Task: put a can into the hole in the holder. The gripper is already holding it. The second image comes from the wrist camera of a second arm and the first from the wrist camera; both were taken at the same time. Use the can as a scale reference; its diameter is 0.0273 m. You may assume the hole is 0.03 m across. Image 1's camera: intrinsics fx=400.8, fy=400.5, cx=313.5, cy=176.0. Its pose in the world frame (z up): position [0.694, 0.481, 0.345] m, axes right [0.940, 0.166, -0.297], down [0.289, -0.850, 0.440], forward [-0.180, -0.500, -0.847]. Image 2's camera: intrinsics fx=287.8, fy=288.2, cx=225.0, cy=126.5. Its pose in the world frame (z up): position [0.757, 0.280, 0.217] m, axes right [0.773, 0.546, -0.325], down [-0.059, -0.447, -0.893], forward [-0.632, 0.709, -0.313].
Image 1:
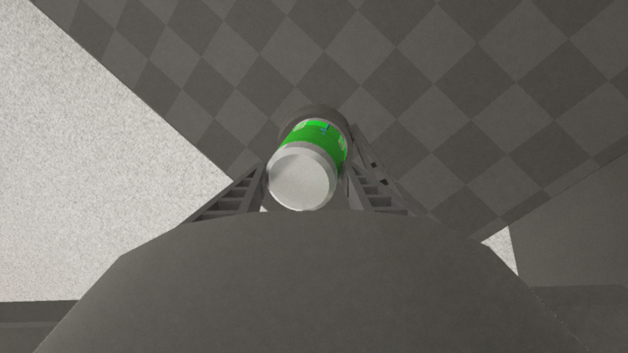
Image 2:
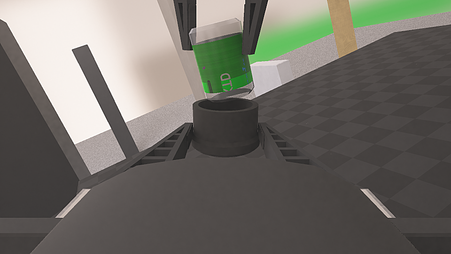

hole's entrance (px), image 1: [315, 151]
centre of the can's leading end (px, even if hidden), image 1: [318, 145]
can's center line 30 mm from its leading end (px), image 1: [303, 173]
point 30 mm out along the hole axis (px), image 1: [314, 170]
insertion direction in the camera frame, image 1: [0.01, -0.31, 0.95]
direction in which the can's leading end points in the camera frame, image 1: [0.20, -0.43, 0.88]
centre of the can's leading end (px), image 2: [230, 95]
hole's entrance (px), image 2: [225, 104]
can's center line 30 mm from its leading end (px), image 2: [217, 40]
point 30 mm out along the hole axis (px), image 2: [225, 47]
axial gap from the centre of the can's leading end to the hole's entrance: 0.0044 m
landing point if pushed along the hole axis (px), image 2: [230, 102]
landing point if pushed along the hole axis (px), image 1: [318, 143]
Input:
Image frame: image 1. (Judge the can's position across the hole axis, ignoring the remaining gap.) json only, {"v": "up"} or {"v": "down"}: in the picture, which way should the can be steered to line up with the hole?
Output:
{"v": "down"}
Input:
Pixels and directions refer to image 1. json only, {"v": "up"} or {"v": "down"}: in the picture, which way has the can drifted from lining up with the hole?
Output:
{"v": "up"}
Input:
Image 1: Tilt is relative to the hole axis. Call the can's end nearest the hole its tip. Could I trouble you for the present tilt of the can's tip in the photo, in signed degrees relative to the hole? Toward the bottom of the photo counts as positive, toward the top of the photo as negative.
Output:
-8°
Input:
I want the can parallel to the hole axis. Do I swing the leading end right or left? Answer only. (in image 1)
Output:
left
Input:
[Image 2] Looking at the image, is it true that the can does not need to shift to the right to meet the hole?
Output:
Yes
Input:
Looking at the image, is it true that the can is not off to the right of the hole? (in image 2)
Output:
No
